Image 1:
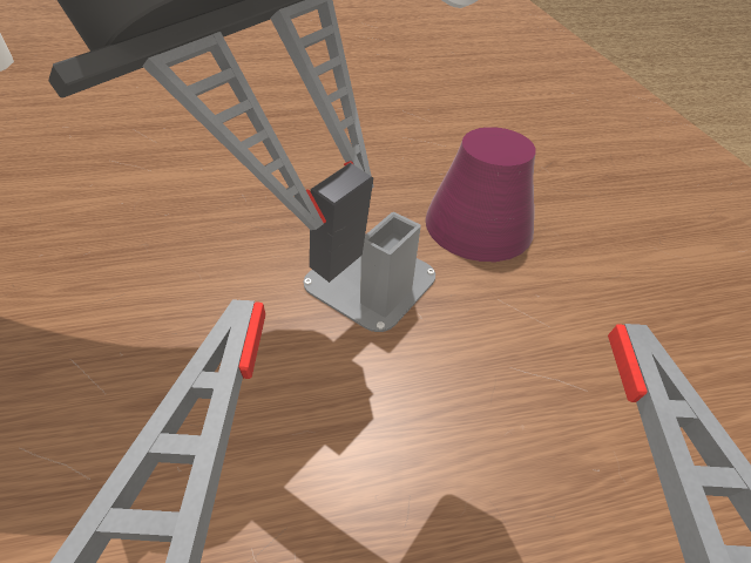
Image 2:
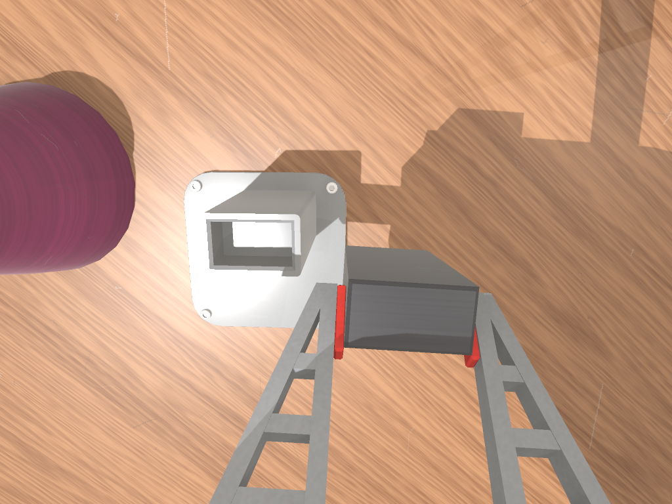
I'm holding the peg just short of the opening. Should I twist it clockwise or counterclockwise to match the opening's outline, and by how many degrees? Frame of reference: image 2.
Counterclockwise, 3 degrees.

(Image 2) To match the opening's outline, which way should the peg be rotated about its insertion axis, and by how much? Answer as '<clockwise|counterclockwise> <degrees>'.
counterclockwise 3

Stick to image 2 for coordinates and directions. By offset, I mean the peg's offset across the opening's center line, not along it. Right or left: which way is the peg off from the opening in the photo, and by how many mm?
Right, 38 mm

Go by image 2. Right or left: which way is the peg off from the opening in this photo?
It's off to the right.

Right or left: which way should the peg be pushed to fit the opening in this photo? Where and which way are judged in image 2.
It should be pushed to the left.

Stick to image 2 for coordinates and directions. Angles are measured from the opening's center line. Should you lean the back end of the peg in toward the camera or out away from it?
away

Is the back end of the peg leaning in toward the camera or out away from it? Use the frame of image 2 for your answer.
toward

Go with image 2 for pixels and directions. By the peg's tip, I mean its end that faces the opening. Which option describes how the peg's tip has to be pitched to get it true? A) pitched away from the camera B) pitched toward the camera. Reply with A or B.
B
